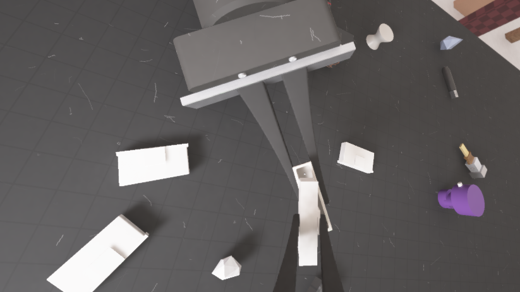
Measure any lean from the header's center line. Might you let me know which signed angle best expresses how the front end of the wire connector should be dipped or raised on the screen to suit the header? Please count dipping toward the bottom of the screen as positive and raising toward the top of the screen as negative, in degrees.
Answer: +2.4°
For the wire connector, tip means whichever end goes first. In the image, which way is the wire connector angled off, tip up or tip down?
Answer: Tip up
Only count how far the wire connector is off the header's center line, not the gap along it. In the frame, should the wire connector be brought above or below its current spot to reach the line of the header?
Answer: Above
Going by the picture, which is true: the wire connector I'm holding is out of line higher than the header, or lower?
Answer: lower
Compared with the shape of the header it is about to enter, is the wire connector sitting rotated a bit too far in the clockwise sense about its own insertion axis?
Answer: Yes
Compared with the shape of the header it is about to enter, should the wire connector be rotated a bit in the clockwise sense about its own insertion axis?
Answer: No
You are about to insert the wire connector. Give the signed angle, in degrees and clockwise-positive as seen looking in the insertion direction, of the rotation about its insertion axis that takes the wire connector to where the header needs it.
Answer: -18.7°
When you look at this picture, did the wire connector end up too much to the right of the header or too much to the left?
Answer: left
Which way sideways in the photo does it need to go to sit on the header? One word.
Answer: right
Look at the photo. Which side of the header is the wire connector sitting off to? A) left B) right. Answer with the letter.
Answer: A
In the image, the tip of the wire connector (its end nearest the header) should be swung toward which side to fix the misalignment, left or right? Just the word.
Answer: right
